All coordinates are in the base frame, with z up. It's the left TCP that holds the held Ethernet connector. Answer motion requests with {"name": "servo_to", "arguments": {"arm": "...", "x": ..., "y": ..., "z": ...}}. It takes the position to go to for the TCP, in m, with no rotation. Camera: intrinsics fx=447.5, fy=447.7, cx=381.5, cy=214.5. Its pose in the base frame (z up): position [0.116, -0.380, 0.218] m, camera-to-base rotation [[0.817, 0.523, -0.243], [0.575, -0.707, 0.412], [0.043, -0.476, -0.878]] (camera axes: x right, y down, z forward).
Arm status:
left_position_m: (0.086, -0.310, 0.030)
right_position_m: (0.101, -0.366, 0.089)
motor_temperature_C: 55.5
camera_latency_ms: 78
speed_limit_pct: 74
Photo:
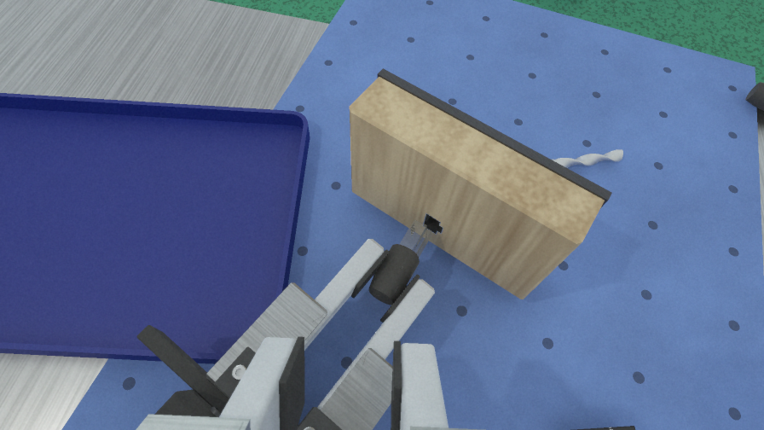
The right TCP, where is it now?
(0.101, -0.366, 0.089)
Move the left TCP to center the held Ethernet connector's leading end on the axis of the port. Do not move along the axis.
{"name": "servo_to", "arguments": {"arm": "left", "x": 0.089, "y": -0.310, "z": 0.030}}
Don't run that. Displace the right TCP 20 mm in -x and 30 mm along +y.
{"name": "servo_to", "arguments": {"arm": "right", "x": 0.081, "y": -0.336, "z": 0.089}}
